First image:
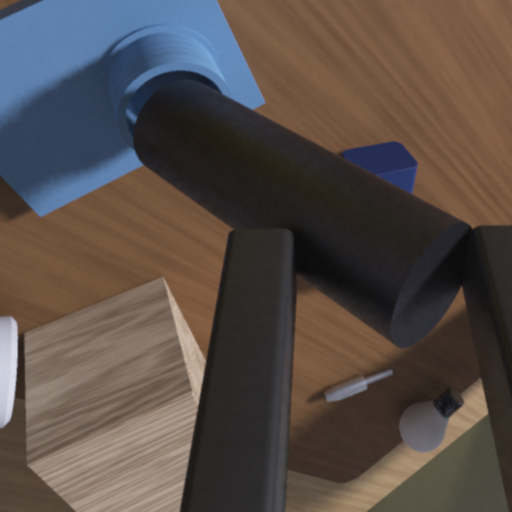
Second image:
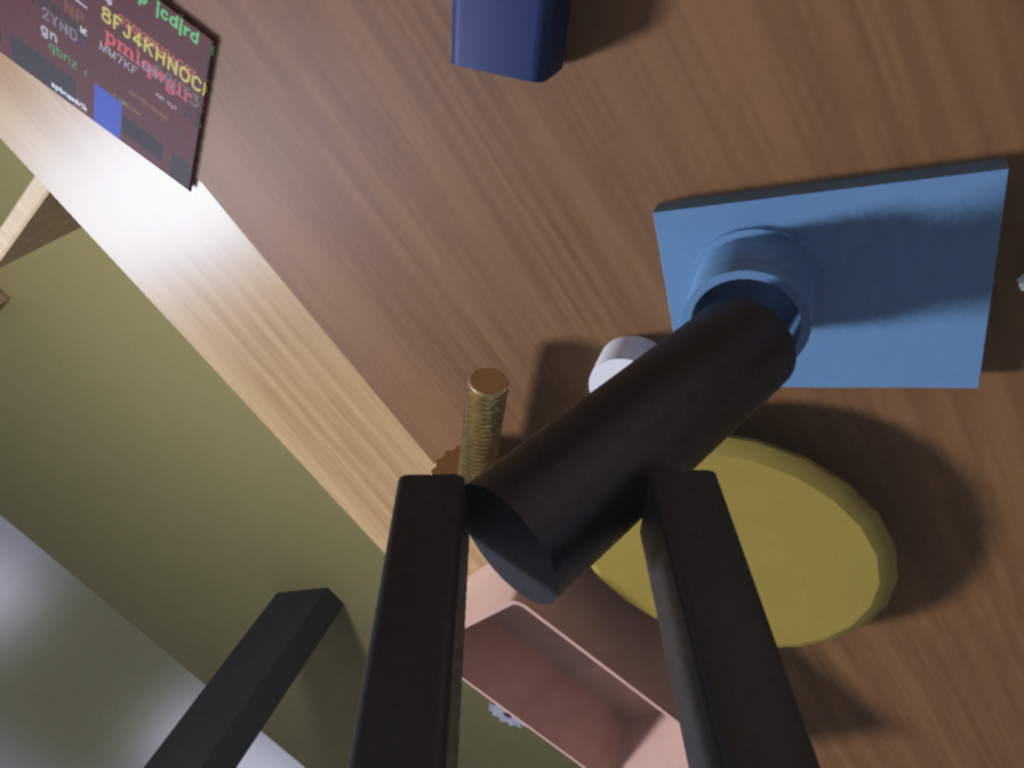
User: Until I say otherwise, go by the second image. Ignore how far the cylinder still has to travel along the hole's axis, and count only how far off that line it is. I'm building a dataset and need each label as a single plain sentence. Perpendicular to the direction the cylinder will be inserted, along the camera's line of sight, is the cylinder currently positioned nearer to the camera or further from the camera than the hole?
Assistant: It is positioned further from the camera.
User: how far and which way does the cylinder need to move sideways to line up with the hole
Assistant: 1.2 mm left
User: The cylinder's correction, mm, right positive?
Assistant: -1.2 mm
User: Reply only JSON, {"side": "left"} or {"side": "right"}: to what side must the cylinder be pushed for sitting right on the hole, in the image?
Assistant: {"side": "left"}
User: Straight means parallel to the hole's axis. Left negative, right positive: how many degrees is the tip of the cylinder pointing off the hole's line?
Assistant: 24°
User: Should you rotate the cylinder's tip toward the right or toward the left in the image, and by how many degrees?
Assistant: Toward the left, 24°
